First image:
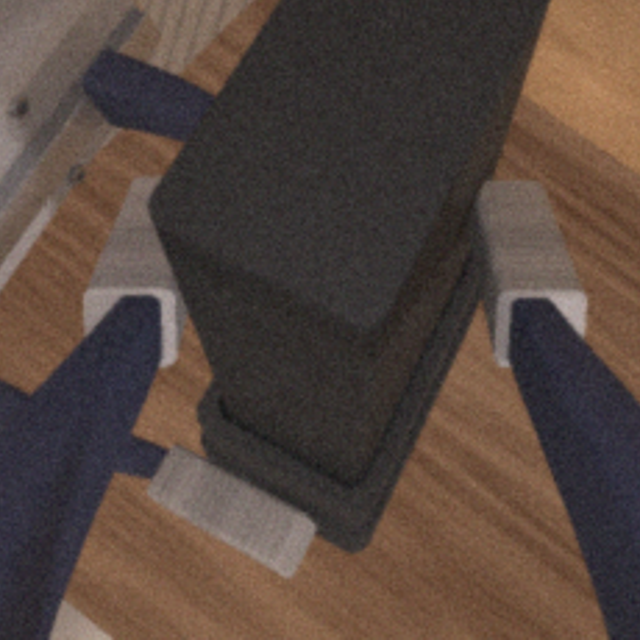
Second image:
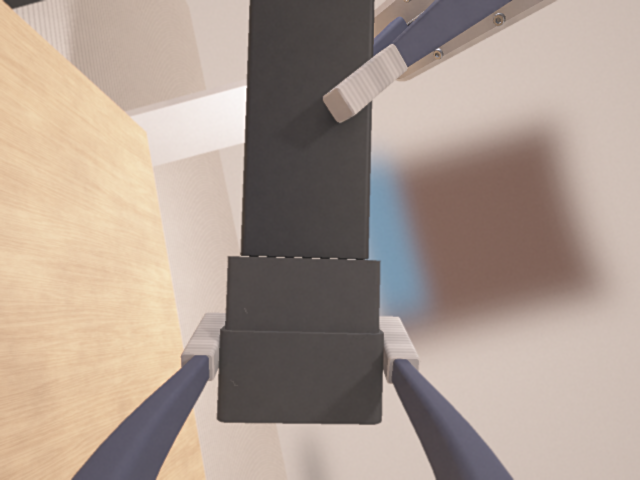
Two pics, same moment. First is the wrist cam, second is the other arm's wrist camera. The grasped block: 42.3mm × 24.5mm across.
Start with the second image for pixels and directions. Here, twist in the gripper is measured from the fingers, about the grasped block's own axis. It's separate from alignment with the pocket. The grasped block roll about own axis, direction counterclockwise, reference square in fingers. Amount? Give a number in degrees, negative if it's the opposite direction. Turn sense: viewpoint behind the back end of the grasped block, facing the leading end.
-27

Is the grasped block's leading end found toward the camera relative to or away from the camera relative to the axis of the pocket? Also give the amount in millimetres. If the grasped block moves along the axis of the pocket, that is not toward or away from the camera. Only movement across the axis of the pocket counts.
0.3 mm away

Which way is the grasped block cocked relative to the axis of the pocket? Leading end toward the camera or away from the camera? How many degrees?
0°
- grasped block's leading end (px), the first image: (351, 325)
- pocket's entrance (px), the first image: (350, 325)
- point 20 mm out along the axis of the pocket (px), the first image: (352, 290)
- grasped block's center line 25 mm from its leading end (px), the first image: (354, 280)
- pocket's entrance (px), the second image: (304, 258)
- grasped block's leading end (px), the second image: (304, 257)
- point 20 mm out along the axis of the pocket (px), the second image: (306, 201)
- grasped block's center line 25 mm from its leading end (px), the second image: (306, 187)
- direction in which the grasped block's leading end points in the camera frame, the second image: [-0.03, 1.00, -0.04]
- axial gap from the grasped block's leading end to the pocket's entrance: 0.2 mm
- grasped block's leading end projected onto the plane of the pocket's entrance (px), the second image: (304, 258)
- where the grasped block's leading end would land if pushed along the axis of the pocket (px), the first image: (351, 326)
